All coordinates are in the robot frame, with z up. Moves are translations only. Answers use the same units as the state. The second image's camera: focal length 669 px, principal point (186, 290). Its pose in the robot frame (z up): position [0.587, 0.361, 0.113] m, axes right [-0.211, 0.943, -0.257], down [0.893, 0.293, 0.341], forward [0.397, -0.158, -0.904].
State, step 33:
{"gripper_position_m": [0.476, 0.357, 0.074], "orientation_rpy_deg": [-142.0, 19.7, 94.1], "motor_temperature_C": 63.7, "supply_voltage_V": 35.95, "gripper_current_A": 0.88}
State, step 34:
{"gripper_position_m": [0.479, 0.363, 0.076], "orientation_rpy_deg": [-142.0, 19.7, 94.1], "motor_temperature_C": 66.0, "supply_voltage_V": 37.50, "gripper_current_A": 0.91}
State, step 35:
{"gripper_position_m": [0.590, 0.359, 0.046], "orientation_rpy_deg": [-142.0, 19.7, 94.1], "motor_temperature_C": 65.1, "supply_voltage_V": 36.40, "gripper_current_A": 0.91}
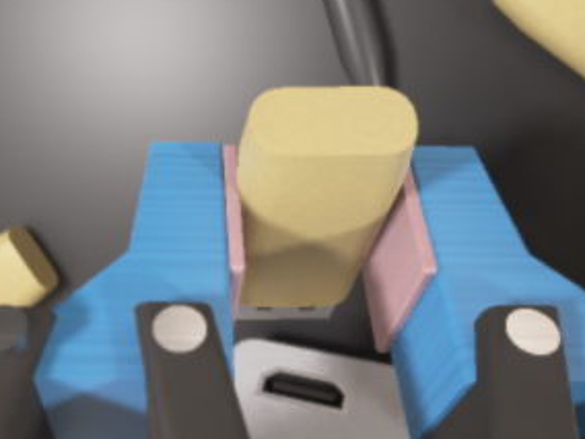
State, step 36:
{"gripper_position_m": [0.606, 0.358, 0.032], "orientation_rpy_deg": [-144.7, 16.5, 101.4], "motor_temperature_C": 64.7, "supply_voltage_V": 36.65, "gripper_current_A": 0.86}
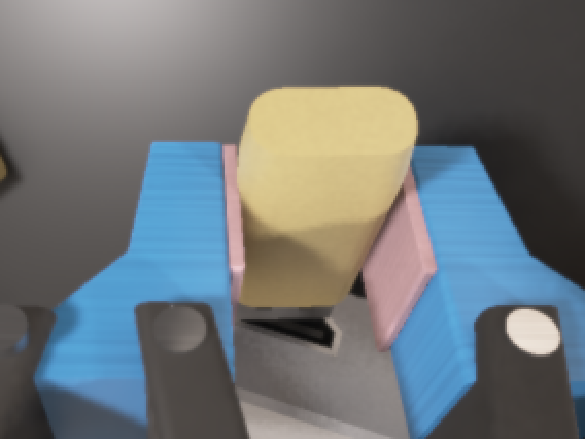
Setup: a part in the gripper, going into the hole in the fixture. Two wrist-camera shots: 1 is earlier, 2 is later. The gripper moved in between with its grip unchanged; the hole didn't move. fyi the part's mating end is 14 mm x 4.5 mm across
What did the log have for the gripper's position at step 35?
[0.590, 0.359, 0.046]
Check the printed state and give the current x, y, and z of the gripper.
[0.606, 0.358, 0.032]
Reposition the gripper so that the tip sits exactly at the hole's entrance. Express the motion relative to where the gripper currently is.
[0.003, 0.002, -0.002]
